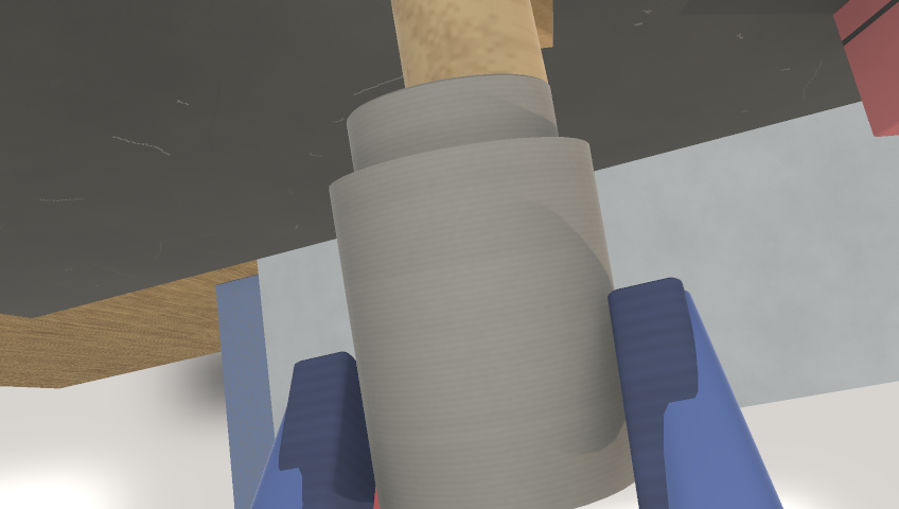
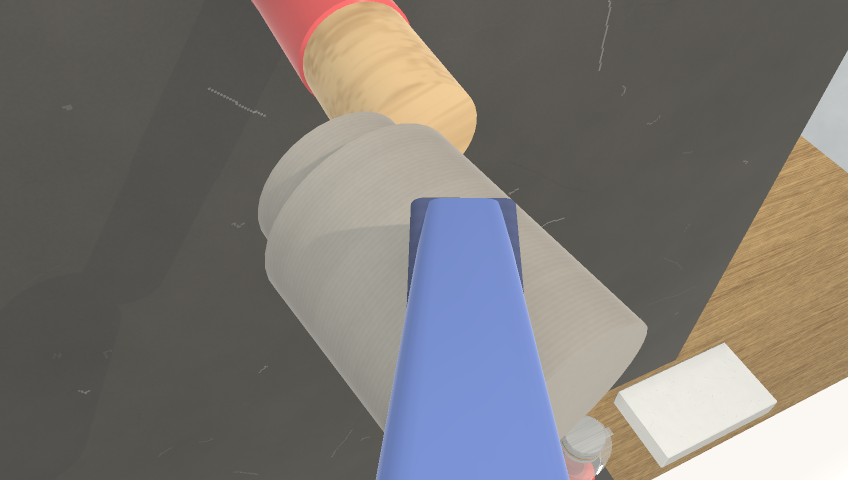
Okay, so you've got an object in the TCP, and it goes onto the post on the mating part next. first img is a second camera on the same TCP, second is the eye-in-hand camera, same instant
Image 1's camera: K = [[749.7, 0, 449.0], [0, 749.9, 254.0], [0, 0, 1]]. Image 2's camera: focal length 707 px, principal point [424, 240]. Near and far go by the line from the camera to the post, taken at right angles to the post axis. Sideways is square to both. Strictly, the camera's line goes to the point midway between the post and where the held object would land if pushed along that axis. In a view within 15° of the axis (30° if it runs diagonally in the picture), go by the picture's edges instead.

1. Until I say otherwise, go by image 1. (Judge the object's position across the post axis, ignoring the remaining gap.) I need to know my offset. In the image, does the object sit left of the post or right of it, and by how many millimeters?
Left of it, 4 mm

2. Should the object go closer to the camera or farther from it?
Farther

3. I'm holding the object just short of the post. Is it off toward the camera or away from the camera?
It's off toward the camera.

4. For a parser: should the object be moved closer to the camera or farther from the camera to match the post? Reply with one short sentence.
It should be moved farther from the camera.

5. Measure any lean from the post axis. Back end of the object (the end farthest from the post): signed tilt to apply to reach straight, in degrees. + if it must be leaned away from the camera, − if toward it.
-12°
